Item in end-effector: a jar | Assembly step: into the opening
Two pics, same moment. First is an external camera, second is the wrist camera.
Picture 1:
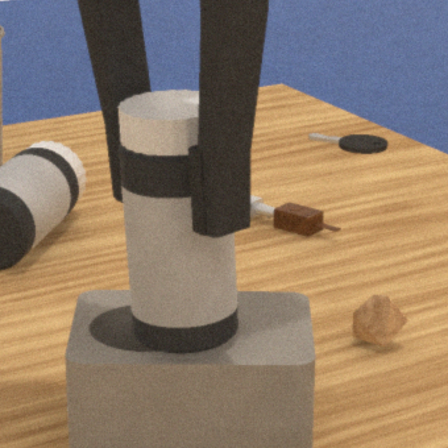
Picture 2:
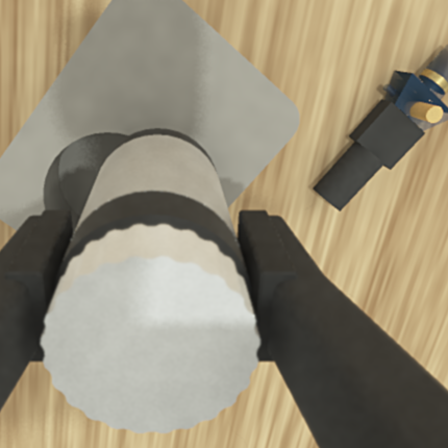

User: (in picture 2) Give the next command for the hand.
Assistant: Swing the jar's back end 3 degrees nearer to the camera, pivoting on its leading end. Move the jar 15 mm to the left and 7 mm further from the camera. Then guide it straight in.
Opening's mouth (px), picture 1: (149, 327)
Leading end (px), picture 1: (186, 333)
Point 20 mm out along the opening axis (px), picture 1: (148, 275)
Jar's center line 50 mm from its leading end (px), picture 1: (177, 201)
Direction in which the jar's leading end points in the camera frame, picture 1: [0.01, 0.90, 0.44]
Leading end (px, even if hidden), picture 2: (158, 185)
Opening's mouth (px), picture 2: (110, 199)
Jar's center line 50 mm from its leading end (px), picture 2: (155, 257)
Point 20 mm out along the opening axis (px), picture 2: (105, 221)
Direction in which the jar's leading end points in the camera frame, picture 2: [0.00, -0.42, 0.91]
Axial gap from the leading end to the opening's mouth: 1 mm
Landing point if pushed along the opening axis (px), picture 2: (158, 184)
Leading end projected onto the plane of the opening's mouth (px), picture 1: (186, 337)
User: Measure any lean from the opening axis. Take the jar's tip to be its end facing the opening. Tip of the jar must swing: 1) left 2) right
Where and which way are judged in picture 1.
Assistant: 1
